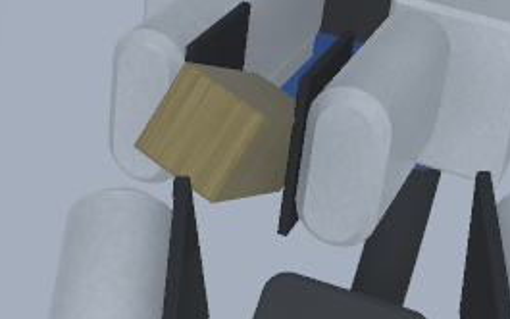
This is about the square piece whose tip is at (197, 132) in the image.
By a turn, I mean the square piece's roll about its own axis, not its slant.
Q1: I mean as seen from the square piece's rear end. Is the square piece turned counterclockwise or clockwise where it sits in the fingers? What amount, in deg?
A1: counterclockwise, 17°
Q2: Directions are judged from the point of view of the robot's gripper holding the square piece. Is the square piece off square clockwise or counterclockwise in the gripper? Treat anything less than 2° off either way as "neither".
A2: counterclockwise
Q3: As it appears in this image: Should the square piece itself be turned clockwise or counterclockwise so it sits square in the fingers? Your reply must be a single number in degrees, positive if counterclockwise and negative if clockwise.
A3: +17
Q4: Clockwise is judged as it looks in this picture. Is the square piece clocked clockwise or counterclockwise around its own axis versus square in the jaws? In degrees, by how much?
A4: clockwise, 17°
